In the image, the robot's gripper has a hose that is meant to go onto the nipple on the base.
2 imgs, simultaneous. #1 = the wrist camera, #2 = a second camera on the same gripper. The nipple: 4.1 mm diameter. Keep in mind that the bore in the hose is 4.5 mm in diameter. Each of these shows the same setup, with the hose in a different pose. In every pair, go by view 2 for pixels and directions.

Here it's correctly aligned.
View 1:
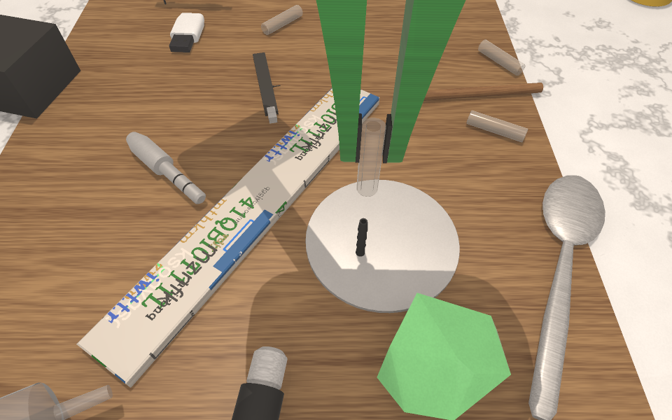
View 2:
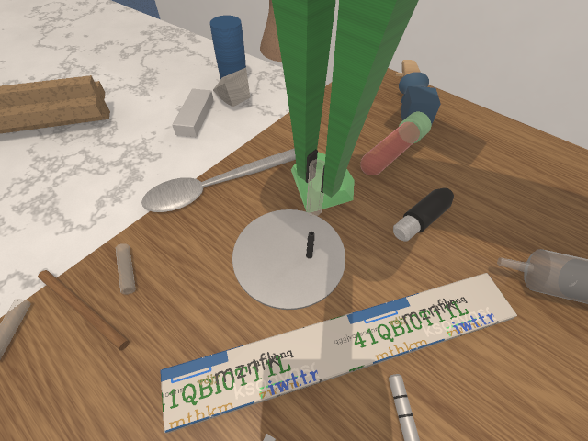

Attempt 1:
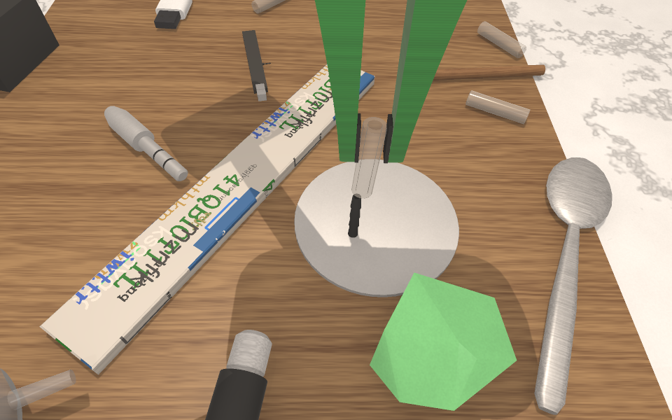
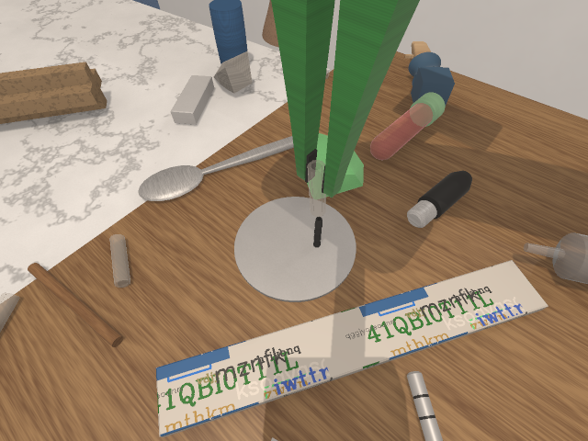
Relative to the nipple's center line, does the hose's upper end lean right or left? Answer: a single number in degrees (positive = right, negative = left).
-4
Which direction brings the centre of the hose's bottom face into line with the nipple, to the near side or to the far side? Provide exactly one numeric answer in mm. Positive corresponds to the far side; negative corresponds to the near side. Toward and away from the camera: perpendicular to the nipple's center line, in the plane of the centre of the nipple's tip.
-1.4
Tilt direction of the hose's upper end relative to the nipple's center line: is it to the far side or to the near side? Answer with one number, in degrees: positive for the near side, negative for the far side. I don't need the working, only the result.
0
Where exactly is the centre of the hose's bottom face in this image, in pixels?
(318, 211)
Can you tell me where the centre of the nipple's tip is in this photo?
(319, 219)

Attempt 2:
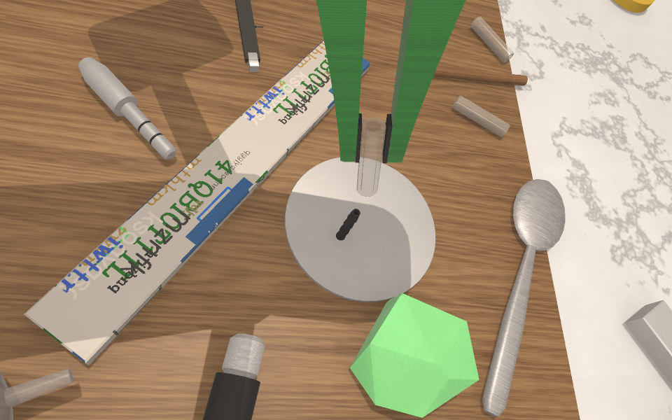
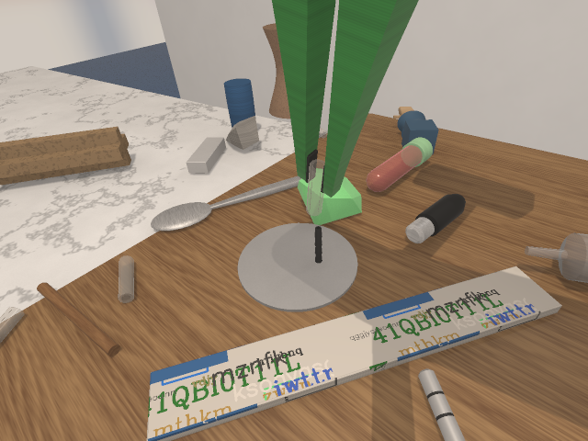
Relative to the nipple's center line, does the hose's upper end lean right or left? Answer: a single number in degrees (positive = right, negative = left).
+4
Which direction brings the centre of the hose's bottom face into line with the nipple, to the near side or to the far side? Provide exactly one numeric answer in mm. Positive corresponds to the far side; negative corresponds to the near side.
+2.4
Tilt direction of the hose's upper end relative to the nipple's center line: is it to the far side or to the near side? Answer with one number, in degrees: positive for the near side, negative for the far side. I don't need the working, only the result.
+16
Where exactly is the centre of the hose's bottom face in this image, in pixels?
(313, 210)
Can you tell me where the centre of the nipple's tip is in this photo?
(318, 228)
